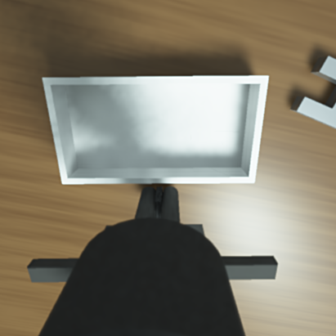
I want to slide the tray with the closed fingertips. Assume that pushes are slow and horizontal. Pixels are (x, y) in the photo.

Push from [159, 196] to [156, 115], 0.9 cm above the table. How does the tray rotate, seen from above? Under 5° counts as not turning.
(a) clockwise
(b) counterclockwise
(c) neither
c
